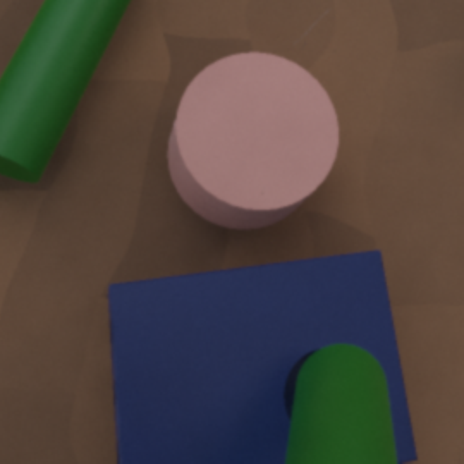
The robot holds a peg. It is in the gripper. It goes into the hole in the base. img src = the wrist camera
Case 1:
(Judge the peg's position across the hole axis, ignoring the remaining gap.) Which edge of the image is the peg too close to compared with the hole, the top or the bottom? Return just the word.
top
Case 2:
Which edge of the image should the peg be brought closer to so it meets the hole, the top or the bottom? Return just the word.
bottom
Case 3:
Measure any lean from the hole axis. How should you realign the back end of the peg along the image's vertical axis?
Tilt it up
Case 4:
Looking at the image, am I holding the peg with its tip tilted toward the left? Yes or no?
No
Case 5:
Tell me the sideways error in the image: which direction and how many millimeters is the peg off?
Left, 0.9 mm
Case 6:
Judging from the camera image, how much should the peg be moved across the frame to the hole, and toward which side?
0.9 mm toward the right
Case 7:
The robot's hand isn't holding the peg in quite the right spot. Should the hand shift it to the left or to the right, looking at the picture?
It should shift it to the right.
